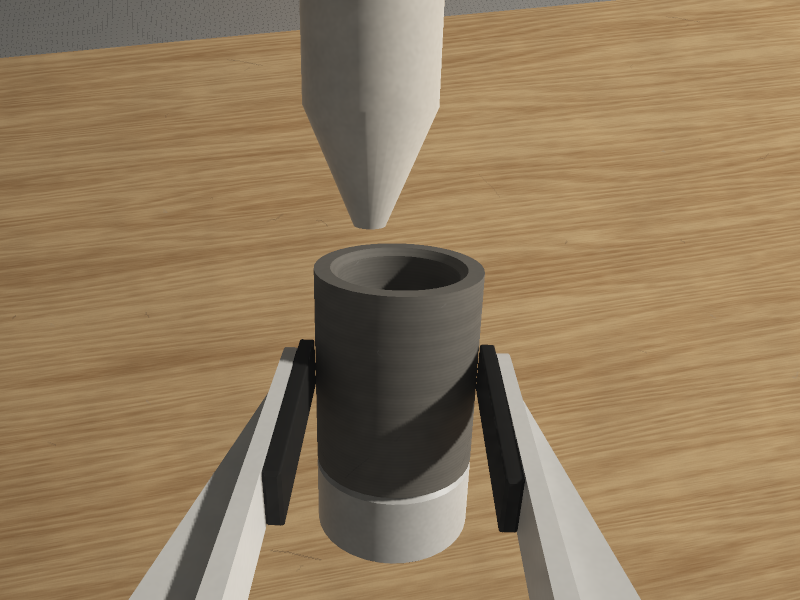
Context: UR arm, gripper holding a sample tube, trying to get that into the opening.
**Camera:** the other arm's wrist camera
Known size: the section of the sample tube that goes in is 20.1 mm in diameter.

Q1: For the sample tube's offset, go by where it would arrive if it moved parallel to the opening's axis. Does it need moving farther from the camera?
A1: Yes.
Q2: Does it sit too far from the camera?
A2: No.
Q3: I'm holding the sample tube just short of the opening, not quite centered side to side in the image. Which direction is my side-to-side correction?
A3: Rightward.
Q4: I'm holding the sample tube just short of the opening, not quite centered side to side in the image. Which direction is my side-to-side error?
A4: Leftward.
